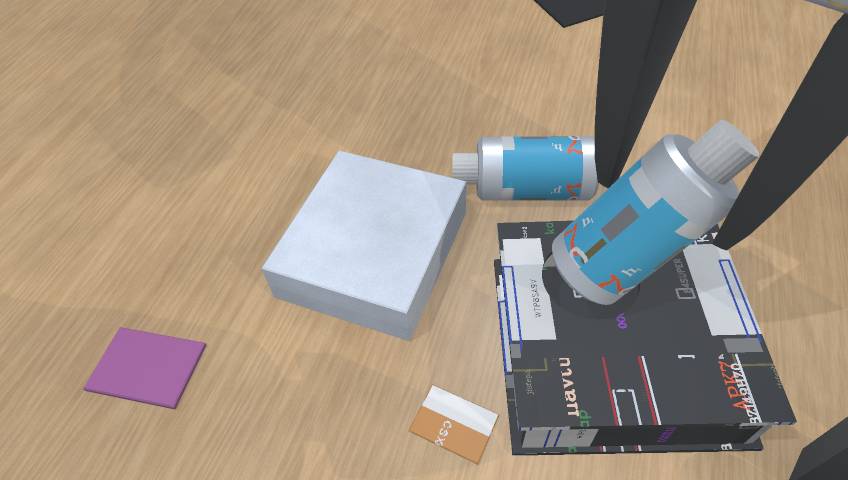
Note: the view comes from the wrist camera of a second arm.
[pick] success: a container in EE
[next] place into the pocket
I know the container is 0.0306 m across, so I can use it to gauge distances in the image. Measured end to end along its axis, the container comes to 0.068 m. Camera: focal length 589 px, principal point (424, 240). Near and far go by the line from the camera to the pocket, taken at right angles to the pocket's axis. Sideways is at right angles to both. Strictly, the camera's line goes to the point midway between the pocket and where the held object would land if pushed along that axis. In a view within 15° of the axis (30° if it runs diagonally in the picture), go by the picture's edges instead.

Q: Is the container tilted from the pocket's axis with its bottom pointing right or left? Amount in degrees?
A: 28 degrees left
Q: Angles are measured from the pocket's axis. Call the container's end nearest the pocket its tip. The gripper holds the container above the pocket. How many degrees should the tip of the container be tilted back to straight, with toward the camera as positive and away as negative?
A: -21°
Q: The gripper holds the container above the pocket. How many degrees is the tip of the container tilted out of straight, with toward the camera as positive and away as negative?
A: +21°
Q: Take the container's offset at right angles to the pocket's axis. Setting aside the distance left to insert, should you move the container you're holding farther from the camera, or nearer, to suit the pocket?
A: Farther
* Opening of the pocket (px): (590, 277)
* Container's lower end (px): (581, 272)
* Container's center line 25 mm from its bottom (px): (632, 229)
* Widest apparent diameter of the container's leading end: 75 px
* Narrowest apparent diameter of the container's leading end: 35 px
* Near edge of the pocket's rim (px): (578, 316)
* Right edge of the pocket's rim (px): (639, 292)
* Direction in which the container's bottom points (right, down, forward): [-0.52, 0.61, 0.60]
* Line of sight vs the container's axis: 62 degrees
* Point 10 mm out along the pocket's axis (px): (595, 262)
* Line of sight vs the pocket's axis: 36 degrees
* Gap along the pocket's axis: 15 mm
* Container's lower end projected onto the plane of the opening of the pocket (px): (575, 294)
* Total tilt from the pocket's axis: 35 degrees
